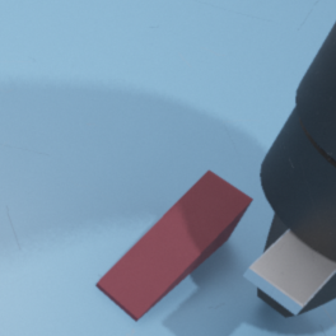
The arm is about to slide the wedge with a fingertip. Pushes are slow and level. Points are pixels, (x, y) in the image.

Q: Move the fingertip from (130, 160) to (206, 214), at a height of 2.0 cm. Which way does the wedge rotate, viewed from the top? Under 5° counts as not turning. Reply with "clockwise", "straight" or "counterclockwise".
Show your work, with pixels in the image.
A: In the image, it goes mostly right.
The center of mass is at (183, 238). Projected to the push's height, it's at (190, 225).
The push's line passes above the center of mass.
Pushing right, above the center of mass, turns it clockwise.
Answer: clockwise
